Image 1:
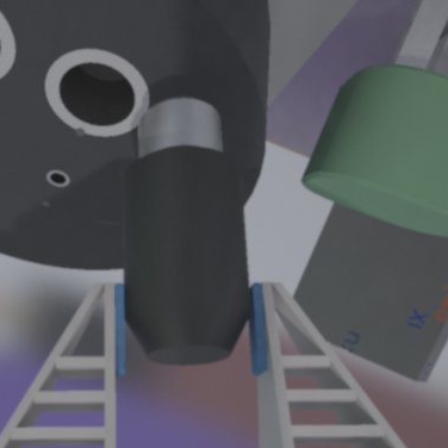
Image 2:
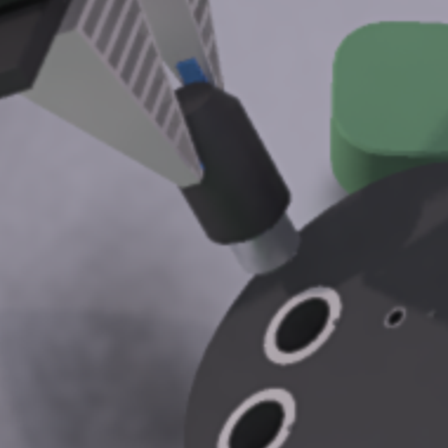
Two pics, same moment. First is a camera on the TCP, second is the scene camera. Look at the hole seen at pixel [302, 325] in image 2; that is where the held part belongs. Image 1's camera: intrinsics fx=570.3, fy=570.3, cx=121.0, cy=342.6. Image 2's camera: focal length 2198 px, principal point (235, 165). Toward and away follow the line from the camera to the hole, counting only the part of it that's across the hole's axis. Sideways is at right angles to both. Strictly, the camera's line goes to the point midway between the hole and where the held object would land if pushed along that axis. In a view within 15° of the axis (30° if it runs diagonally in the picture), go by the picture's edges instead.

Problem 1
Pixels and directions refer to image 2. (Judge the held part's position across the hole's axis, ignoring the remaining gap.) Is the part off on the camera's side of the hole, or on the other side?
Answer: the other side
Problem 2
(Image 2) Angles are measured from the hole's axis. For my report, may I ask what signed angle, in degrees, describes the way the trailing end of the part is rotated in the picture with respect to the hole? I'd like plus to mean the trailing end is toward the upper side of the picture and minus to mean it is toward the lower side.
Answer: +13°
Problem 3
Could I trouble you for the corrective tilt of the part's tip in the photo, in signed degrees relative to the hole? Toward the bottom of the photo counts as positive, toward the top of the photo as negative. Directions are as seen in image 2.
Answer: -13°
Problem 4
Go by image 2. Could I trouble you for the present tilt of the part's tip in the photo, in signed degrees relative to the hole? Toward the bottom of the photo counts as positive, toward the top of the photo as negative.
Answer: +13°
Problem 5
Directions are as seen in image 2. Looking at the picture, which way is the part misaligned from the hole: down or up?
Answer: Up
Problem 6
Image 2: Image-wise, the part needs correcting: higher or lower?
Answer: Lower
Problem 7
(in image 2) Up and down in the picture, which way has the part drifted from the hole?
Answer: Up
